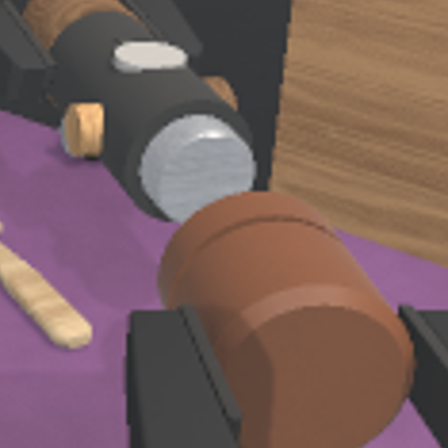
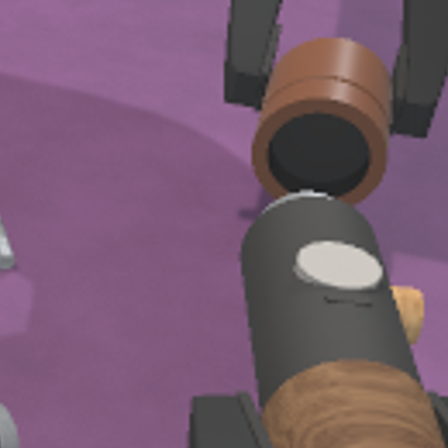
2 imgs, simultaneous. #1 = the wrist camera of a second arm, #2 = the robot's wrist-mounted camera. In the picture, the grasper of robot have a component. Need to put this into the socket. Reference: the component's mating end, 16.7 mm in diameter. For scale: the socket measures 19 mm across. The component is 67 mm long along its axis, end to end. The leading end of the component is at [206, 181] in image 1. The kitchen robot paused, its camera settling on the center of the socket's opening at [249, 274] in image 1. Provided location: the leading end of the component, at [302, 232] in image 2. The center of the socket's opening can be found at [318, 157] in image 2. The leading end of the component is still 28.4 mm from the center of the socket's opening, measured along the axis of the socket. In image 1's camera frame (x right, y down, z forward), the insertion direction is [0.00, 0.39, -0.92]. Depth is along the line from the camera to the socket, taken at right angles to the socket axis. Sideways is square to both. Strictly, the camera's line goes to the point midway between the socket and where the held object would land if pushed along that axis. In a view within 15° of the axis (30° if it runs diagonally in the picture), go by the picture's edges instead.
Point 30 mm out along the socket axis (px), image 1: [199, 186]
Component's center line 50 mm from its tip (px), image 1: [98, 64]
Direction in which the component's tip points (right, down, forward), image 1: [0.19, 0.44, -0.88]
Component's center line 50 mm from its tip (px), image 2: [346, 429]
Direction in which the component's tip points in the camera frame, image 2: [0.10, -0.56, 0.82]
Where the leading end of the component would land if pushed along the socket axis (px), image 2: [316, 149]
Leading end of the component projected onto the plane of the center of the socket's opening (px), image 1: [254, 263]

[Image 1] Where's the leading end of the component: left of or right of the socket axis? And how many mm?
Right, 1.4 mm

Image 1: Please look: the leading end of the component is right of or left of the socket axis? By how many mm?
Right, 1.4 mm

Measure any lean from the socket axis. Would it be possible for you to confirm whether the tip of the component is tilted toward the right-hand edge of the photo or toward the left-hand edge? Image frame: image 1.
It is tilted toward the right-hand edge.

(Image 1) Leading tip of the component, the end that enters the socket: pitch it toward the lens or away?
Toward the lens

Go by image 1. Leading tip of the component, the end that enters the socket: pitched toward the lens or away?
Away
